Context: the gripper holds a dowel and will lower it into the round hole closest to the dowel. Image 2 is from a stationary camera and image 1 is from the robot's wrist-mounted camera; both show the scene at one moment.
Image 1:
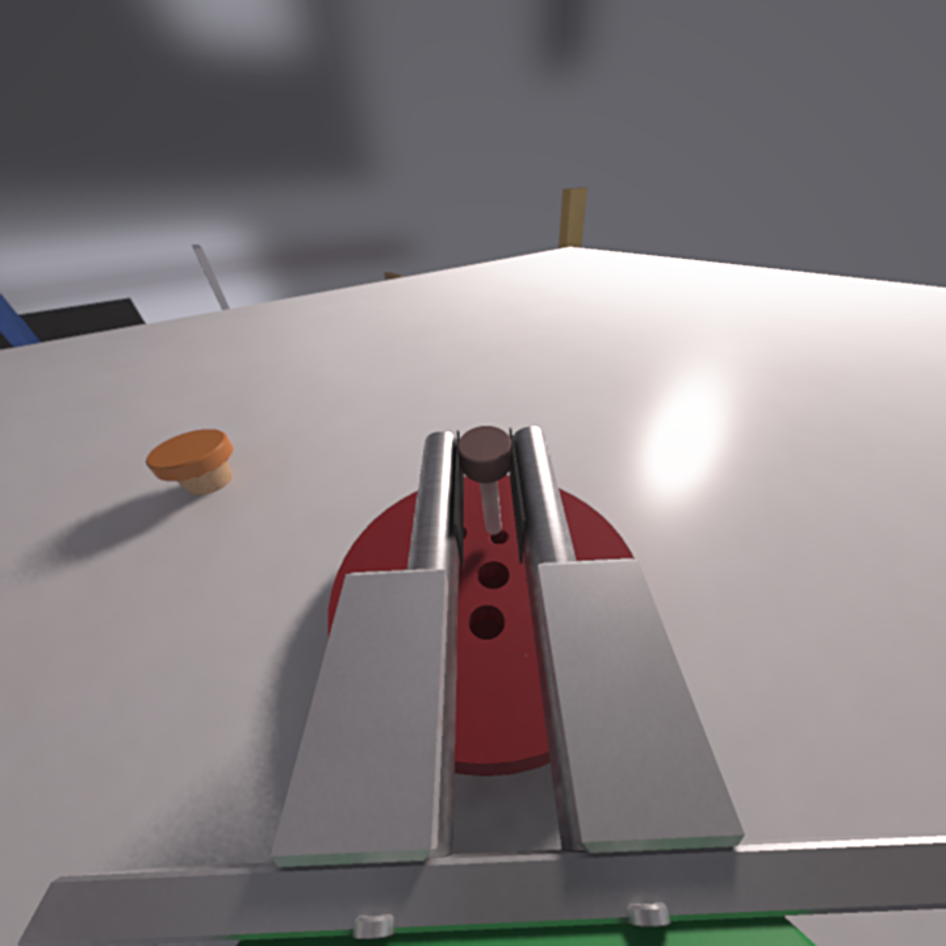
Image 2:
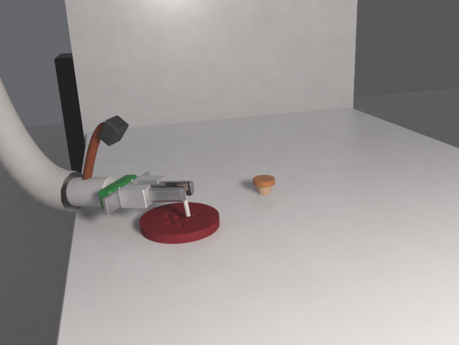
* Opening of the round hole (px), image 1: [498, 536]
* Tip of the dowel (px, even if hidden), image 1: [493, 528]
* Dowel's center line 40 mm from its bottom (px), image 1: [486, 462]
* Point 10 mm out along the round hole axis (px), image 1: [498, 520]
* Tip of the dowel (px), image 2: [188, 216]
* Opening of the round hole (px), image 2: [187, 220]
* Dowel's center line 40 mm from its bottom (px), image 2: [182, 189]
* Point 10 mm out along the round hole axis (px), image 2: [187, 213]
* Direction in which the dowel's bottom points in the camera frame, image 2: [0.18, 0.96, 0.22]
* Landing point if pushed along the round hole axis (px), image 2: [188, 219]
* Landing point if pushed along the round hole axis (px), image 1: [493, 536]
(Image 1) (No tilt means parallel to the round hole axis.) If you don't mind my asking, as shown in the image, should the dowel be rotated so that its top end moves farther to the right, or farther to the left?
Its top end should move 1.9° farther to the right.
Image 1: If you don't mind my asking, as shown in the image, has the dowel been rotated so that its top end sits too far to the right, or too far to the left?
Its top end sits 1.9° too far to the left.
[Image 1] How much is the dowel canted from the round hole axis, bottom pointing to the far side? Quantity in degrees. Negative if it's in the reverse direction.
9.4
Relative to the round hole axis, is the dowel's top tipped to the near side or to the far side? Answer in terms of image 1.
Near side
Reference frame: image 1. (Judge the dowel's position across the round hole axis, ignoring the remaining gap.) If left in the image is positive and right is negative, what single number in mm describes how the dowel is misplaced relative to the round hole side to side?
+2.0 mm
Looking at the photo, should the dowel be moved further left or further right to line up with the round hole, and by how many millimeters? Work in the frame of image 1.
Further right, 2.0 mm
